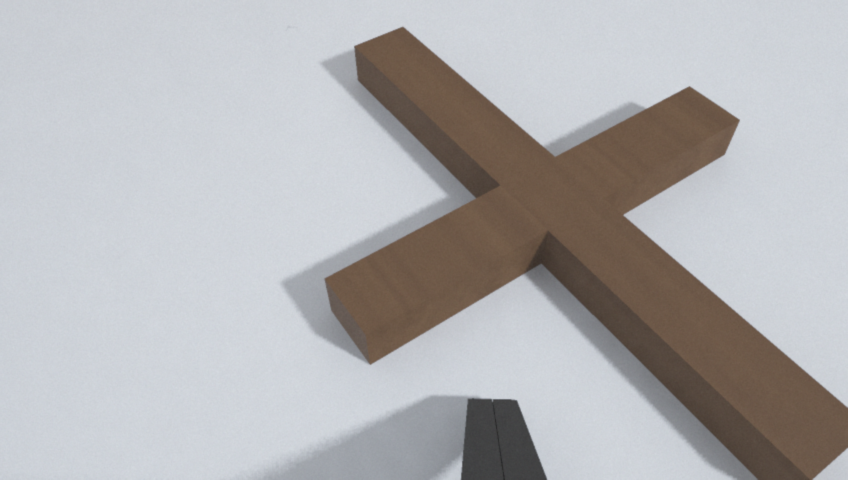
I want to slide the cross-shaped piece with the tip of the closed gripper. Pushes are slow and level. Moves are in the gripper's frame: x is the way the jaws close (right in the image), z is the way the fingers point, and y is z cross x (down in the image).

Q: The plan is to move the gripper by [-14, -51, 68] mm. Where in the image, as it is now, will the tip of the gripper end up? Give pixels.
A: [435, 136]

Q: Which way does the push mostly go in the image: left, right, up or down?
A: up

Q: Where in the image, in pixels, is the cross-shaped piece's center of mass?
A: [548, 209]

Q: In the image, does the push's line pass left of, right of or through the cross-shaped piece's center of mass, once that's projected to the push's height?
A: Left of it

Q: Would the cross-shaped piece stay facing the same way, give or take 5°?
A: No

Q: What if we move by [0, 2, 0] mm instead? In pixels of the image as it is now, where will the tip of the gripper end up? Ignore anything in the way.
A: [491, 418]

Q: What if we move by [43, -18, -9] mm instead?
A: [720, 348]
